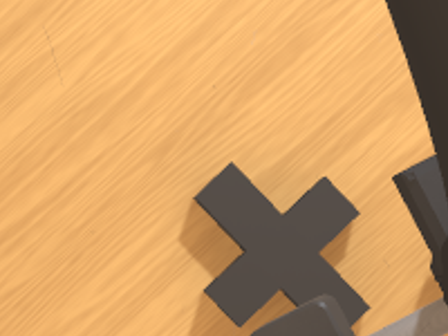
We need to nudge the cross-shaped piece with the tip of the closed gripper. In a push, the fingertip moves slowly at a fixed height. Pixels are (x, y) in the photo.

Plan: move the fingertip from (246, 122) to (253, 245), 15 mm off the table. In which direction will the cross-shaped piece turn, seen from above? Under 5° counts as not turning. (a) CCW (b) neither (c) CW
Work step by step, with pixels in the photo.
In the photo, it goes mostly down.
The center of mass is at (280, 252).
The push's line passes left of the center of mass.
Pushing down, left of the center of mass, turns it counterclockwise.
Answer: a
